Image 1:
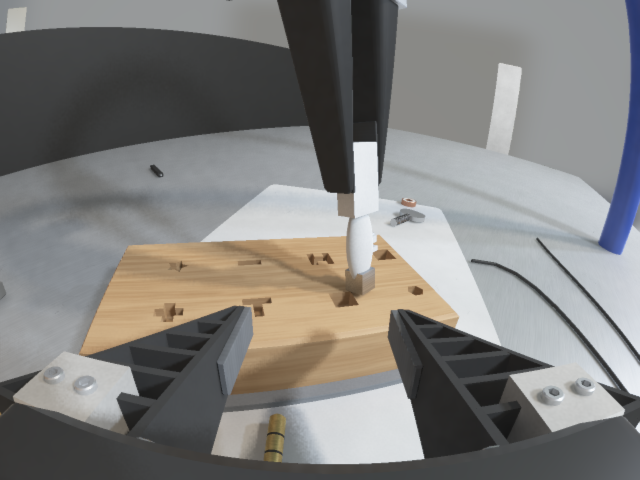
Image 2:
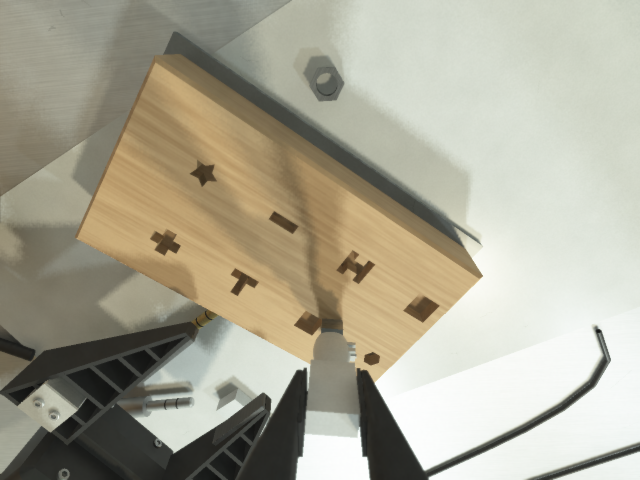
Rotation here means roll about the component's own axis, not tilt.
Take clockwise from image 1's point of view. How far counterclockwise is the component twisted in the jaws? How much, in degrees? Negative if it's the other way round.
-5
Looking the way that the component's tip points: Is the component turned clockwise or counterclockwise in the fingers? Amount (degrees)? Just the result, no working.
Clockwise, 5°
